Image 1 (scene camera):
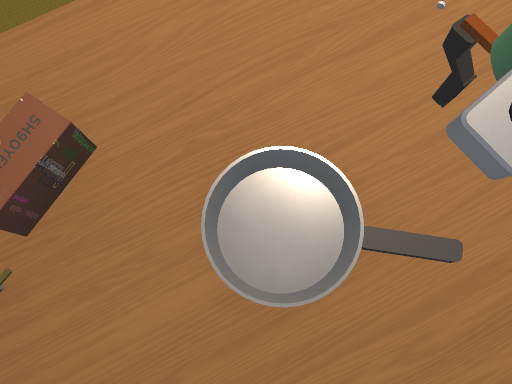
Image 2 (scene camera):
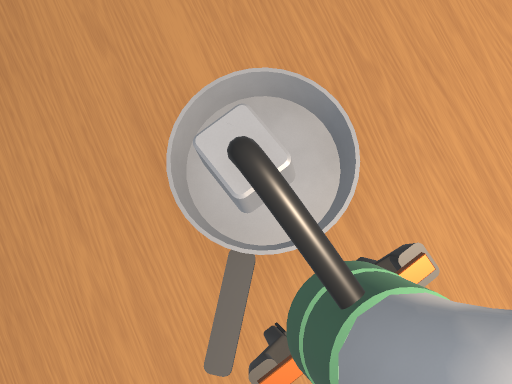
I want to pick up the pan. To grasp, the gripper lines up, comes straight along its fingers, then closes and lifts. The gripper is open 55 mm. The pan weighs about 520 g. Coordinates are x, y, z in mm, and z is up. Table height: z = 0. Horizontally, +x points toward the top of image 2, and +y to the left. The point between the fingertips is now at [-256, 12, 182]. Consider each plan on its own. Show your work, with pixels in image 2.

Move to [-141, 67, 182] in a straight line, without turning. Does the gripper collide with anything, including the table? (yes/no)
Path of the gripper's tip: [320, 305] to [231, 125]
Height above the table: 182 mm to 182 mm
Nothing is in the way.
Answer: no

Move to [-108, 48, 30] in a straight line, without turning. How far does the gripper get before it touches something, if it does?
Path of the gripper's tip: [320, 305] to [261, 141]
Height above the table: 182 mm to 30 mm
Nothing is in the way.
Answer: All the way

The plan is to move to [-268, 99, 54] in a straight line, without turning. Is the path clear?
Path of the gripper's tip: [320, 305] to [194, 335]
Height above the table: 182 mm to 54 mm
Nothing is in the way.
Answer: Yes
